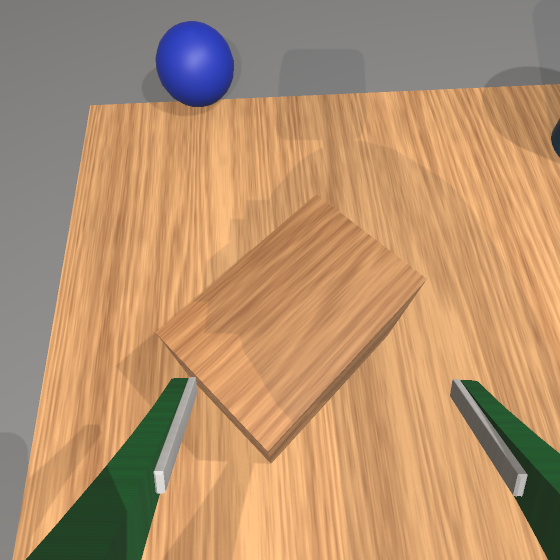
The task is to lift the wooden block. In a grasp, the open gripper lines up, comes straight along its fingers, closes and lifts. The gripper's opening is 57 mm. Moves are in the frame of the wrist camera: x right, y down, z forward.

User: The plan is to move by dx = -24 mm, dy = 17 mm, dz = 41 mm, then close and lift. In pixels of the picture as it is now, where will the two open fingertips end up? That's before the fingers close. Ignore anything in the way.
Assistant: [146, 406] and [325, 408]

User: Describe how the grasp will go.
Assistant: The fingers miss it, and close on air.

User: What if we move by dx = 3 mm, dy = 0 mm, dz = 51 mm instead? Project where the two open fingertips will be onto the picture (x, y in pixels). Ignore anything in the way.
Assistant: [232, 349] and [399, 350]

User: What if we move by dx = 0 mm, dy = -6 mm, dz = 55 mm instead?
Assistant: [226, 330] and [389, 331]

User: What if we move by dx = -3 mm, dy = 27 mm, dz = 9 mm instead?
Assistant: [190, 487] and [422, 489]

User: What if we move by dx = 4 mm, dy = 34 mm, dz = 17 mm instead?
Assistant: [224, 496] and [439, 498]
